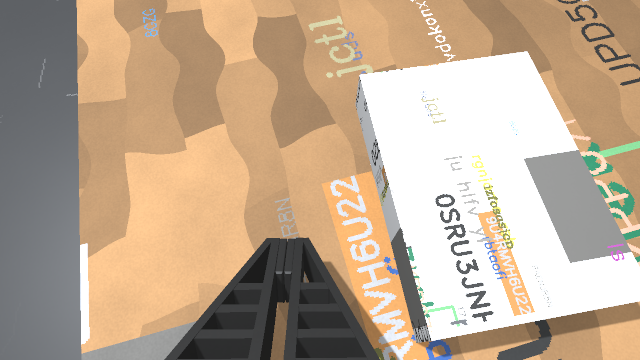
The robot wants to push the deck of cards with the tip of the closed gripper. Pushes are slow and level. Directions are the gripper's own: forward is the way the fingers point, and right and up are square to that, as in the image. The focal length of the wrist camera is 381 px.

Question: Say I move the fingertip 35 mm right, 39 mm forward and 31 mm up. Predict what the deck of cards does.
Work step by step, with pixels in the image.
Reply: The push goes from [288, 252] to [388, 115].
In the image, it goes mostly up.
The center of mass is at [477, 183]. Projected to the push's height, it's at [482, 177].
The push's line passes left of the center of mass.
Pushing up, left of the center of mass, turns it clockwise.
Answer: It slides, and turns clockwise by about 20° (seen from above).
